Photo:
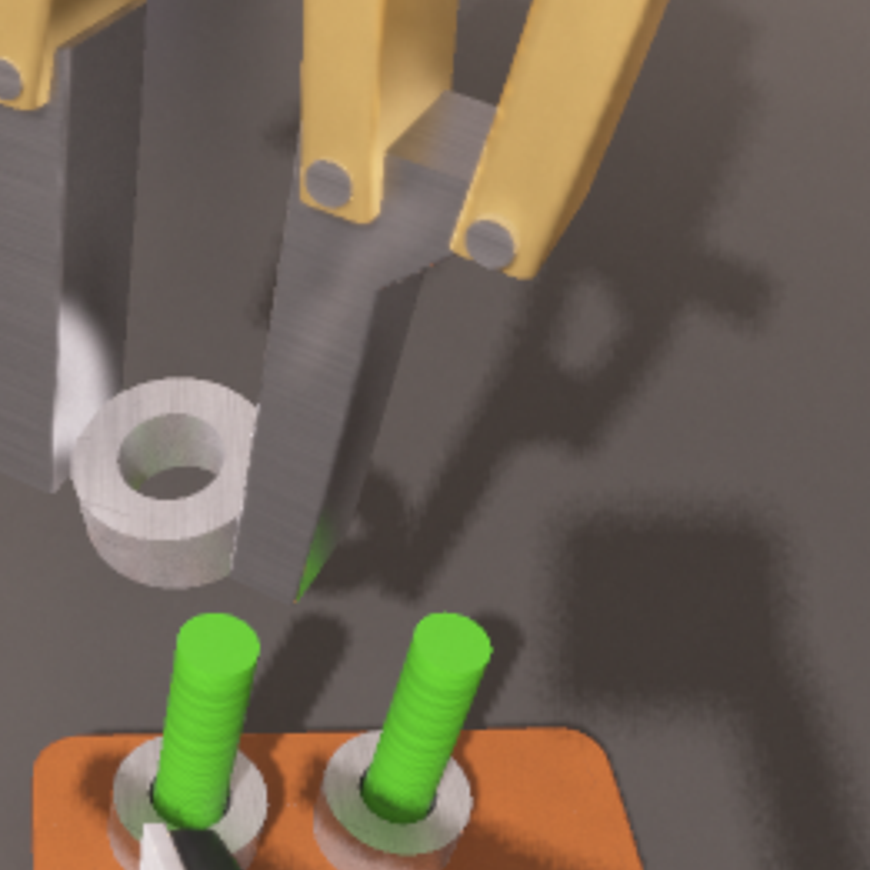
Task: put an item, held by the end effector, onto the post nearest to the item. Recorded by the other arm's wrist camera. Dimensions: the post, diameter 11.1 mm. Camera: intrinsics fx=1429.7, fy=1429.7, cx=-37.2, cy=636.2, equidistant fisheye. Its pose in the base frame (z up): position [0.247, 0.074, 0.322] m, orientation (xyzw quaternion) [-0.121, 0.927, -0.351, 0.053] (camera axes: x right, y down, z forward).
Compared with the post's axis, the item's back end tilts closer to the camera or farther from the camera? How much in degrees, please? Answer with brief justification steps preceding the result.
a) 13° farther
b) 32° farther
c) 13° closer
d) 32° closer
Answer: Leading end at (181, 507)
10 mm back along its center line: (171, 458)
If it were straight, that would be at (189, 445)
The difference has a component of 12.5 px closer to the camera
At about 5.54 px/mm, that's 12.5 / 5.54 = 2.3 mm
Its back end leans asin(2.3 / 10) = 13° that way, so its leading end points farther from the camera
Answer: c
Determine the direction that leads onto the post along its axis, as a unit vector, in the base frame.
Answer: [0.00, 0.00, -1.00]
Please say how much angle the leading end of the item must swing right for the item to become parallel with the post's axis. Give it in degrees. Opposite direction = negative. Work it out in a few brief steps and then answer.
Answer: Leading end at (181, 507)
10 mm back along its center line: (171, 458)
If it were straight, that would be at (189, 445)
The difference has a component of 15.4 px left
At about 8.52 px/mm, that's 15.4 / 8.52 = 1.8 mm
Its back end leans asin(1.8 / 10) = 10° that way, so its leading end points right
Answer: -10
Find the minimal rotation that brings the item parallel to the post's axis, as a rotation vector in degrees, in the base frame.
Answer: [14, -10, 0]
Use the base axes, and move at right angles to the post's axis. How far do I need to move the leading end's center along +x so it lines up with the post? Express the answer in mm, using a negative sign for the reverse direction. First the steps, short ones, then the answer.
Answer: Move right ≈ 7.3 mm, along [-1.00, -0.04, 0.00]
Move farther from the camera ≈ -0.9 mm, along [0.04, -1.00, 0.00]
x: 7.3 × -1.0 + -0.9 × 0.04 = -7.3 mm
Answer: -7.3
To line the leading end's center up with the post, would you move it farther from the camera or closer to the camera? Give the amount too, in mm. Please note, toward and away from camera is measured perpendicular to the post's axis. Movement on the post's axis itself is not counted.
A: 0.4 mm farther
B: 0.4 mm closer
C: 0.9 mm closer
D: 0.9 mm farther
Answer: C
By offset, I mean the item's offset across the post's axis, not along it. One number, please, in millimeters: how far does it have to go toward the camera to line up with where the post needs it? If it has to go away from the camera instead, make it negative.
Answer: +0.9 mm
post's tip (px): (218, 643)
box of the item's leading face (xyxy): [87, 431, 277, 589]
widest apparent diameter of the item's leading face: 192 px
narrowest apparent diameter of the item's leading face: 156 px
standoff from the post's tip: 22.5 mm
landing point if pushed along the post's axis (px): (165, 630)
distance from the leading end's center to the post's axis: 7.4 mm
